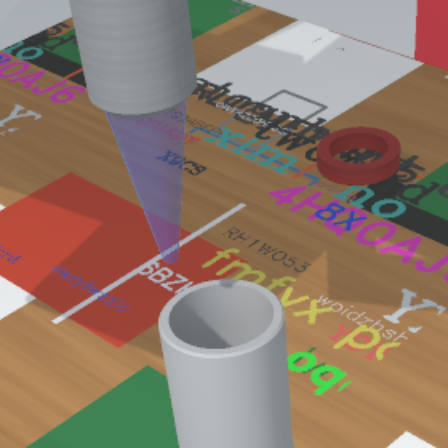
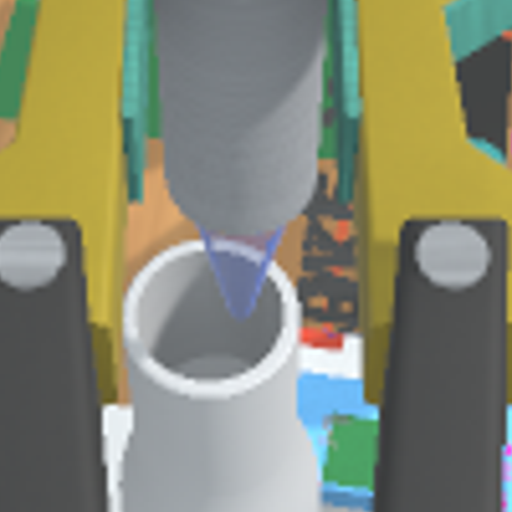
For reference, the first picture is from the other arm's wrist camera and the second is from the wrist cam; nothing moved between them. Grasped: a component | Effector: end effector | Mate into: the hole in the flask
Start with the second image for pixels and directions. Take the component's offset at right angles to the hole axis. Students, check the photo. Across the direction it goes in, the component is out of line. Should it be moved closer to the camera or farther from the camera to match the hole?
Farther
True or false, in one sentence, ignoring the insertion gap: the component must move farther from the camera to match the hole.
True, it must move farther from the camera.
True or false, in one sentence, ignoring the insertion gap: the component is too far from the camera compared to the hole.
False, it is not too far from the camera.
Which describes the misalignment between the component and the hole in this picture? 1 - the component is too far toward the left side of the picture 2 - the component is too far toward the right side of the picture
2
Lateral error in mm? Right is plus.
3.3 mm
